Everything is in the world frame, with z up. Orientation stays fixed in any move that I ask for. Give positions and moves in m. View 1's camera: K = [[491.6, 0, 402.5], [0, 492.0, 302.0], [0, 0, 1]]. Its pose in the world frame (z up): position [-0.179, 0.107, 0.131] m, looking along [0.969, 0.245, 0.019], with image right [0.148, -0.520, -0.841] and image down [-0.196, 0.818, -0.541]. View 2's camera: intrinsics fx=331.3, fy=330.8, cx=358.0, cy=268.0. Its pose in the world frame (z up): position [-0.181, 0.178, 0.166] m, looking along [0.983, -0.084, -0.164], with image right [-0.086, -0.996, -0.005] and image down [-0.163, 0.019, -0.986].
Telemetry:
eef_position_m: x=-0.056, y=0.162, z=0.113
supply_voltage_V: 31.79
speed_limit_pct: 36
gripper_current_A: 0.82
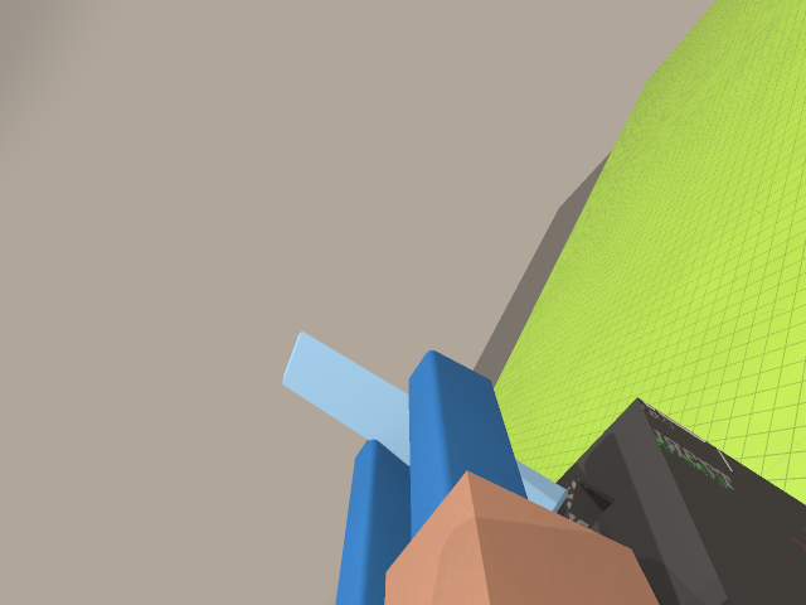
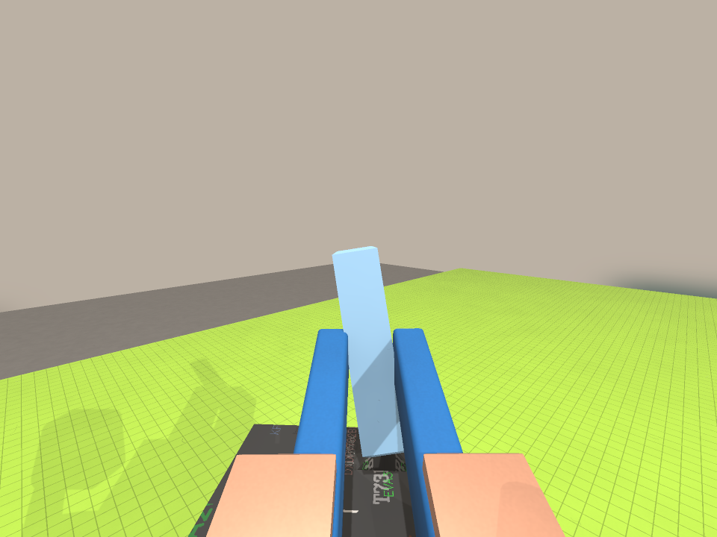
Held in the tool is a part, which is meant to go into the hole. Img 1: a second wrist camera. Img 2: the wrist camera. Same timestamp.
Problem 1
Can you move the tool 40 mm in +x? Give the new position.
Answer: x=-0.016, y=0.162, z=0.113

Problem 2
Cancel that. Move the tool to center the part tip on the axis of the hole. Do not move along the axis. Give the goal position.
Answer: x=-0.050, y=0.161, z=0.113
